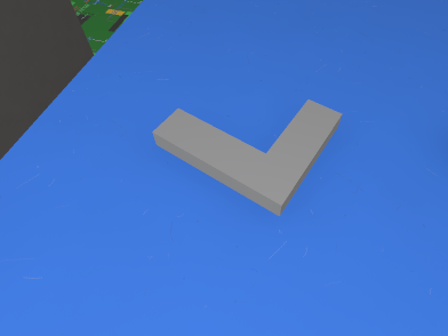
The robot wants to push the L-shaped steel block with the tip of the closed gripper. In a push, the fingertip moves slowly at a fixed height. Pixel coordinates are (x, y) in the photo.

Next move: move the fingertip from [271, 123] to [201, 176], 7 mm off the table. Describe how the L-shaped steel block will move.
It slides, and turns counterclockwise by about 20° (seen from above).

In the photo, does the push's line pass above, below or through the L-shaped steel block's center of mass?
Above it

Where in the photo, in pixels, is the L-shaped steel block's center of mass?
[255, 150]
